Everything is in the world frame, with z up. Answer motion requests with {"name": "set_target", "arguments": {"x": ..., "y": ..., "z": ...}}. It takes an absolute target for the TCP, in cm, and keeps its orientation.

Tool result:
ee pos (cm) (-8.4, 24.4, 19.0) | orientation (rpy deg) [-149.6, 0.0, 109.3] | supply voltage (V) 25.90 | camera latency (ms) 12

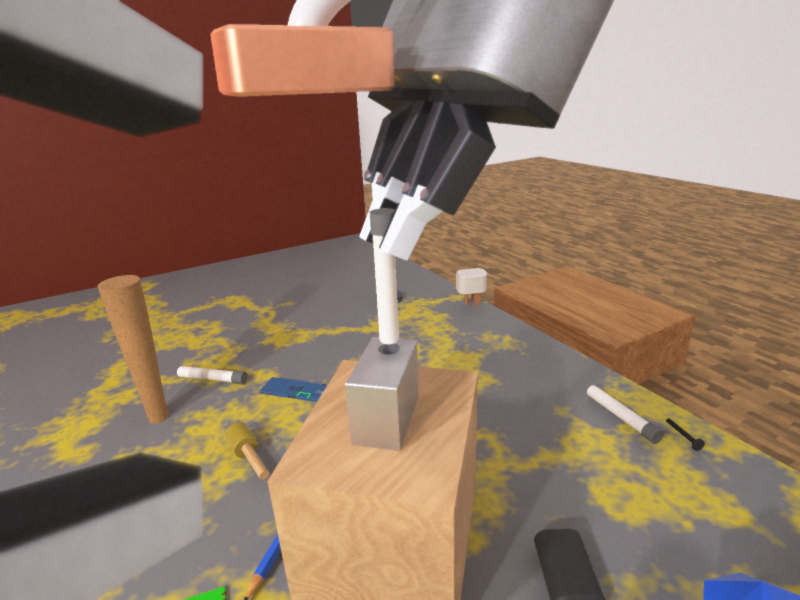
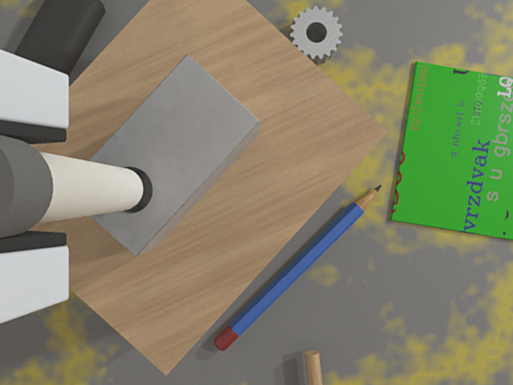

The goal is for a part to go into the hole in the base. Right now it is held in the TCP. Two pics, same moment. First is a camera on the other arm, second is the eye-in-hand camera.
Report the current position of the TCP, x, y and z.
(-8.4, 24.4, 19.0)
